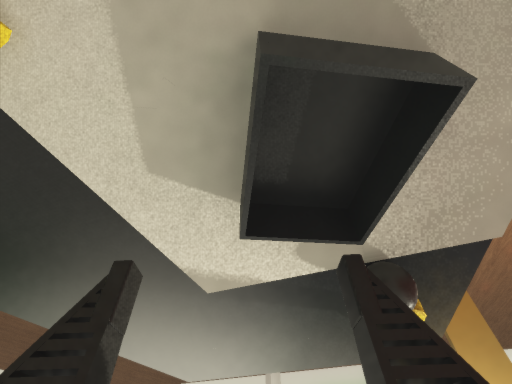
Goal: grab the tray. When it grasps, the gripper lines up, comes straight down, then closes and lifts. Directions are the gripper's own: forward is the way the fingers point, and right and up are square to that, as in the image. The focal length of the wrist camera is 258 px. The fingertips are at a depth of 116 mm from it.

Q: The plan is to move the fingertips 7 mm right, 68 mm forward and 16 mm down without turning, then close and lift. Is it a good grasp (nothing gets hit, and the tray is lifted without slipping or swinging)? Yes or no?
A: Yes

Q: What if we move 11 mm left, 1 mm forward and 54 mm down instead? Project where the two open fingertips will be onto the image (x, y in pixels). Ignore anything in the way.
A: (151, 313) and (301, 309)

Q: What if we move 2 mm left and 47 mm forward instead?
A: (159, 194) and (314, 191)

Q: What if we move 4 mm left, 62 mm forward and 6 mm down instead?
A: (164, 185) and (305, 182)
